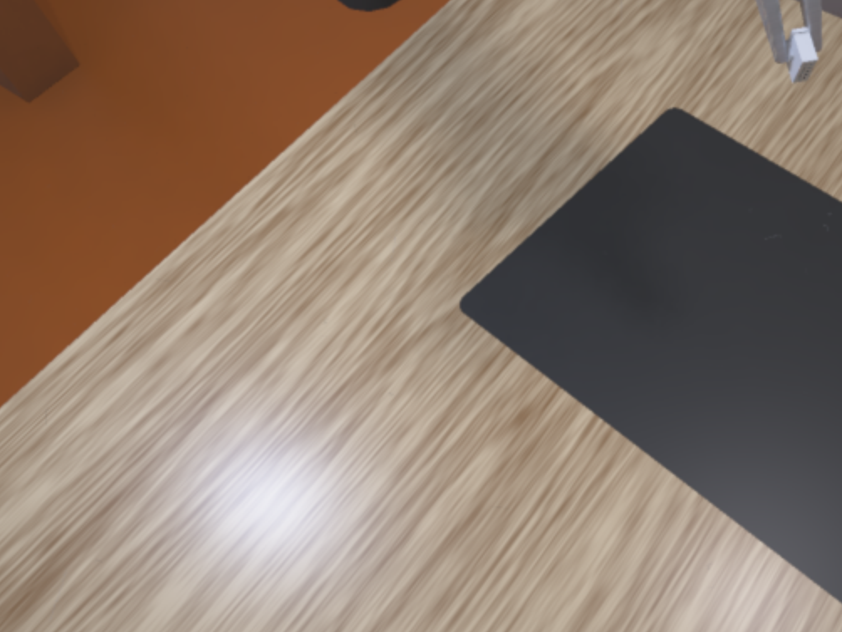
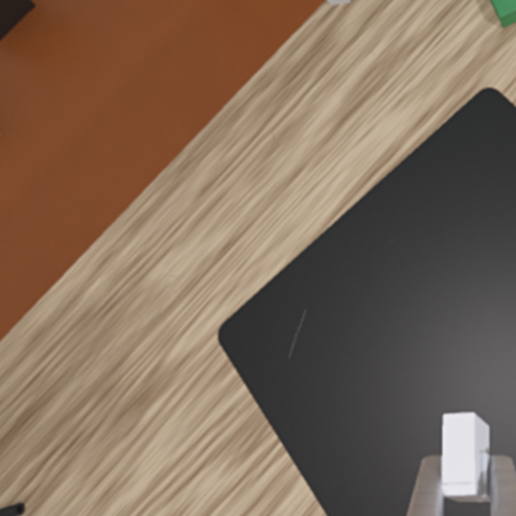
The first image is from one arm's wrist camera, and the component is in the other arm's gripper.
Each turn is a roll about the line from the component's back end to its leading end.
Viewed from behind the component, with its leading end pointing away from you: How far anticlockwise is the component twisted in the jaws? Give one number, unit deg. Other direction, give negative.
+14
